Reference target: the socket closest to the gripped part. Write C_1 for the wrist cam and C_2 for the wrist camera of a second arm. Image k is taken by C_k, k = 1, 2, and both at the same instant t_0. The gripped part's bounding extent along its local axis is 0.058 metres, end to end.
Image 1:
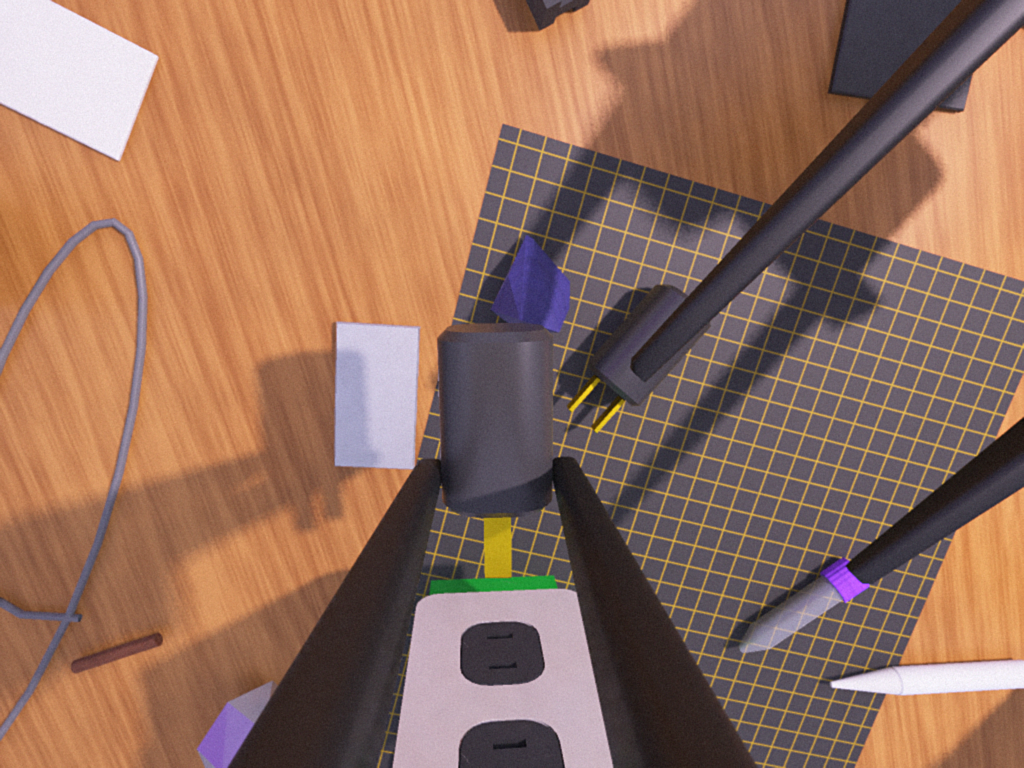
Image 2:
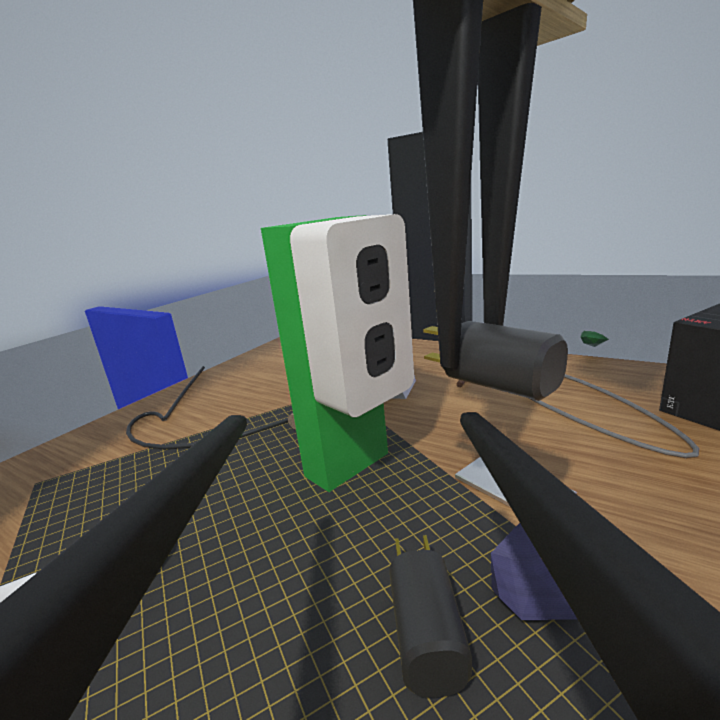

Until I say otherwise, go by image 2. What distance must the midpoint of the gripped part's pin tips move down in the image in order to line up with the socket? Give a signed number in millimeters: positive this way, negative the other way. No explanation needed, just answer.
8.6

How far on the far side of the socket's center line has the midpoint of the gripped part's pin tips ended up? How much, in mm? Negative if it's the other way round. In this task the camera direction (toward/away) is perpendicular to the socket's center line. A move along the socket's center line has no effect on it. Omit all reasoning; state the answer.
-3.1

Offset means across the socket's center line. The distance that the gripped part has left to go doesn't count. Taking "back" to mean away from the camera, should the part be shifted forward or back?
back

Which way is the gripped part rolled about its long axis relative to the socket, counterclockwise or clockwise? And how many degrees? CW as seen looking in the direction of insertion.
3 degrees clockwise

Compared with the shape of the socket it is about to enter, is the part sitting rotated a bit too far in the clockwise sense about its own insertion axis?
Yes

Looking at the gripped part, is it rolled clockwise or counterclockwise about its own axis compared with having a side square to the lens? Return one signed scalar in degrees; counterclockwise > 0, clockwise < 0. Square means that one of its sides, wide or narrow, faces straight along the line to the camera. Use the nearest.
21
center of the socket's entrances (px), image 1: [501, 650]
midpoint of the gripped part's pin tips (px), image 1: [498, 564]
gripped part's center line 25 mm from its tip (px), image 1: [497, 467]
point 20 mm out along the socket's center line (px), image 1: [500, 582]
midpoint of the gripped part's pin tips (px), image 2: [427, 342]
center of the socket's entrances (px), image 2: [380, 350]
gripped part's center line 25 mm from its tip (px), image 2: [474, 352]
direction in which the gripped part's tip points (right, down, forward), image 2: [-0.69, -0.19, 0.70]
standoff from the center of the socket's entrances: 30.2 mm
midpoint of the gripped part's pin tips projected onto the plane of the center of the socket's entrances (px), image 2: [380, 332]
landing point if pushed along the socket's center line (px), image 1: [499, 672]

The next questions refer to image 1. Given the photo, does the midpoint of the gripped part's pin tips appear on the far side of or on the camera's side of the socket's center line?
camera's side
